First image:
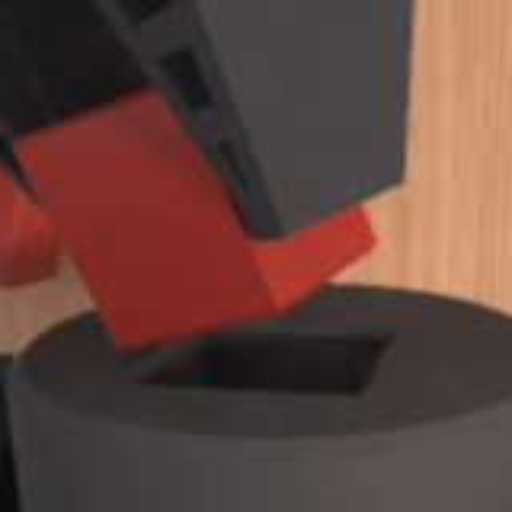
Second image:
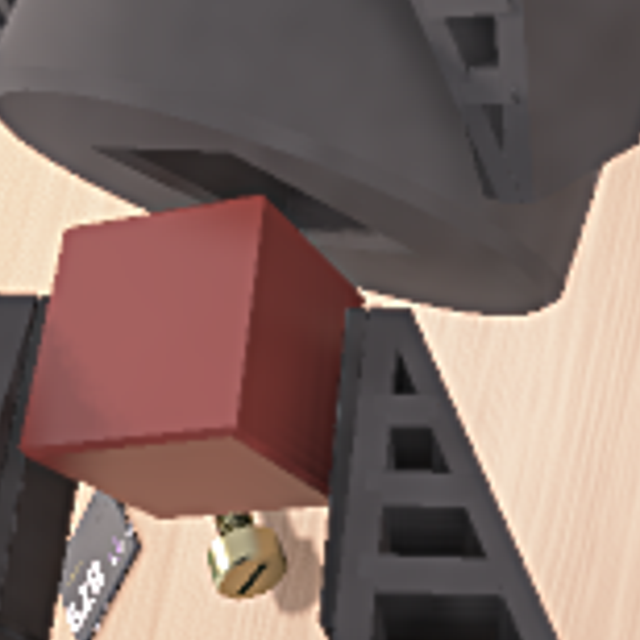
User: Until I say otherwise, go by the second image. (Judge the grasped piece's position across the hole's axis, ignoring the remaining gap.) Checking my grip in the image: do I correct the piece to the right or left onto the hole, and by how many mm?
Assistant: Right, 1 mm

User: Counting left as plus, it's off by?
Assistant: 1 mm

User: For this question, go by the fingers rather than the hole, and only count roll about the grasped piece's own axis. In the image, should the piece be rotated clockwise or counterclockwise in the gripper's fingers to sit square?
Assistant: clockwise

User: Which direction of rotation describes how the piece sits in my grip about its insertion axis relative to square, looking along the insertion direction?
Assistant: Counterclockwise

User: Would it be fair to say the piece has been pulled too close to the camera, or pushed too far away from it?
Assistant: pulled

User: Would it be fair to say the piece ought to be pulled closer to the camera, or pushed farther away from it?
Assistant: pushed

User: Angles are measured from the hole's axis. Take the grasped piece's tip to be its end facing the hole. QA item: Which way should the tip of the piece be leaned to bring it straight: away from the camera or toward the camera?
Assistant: The tip should be leaned 19.2° toward the camera.

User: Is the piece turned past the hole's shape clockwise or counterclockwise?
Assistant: clockwise

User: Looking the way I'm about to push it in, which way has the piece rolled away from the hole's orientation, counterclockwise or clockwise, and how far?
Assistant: Clockwise, 19.7°.

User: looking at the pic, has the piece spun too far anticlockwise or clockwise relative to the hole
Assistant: clockwise

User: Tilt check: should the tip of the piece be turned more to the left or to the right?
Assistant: right

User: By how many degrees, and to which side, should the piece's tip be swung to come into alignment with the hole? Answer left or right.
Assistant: 10.9 degrees, right
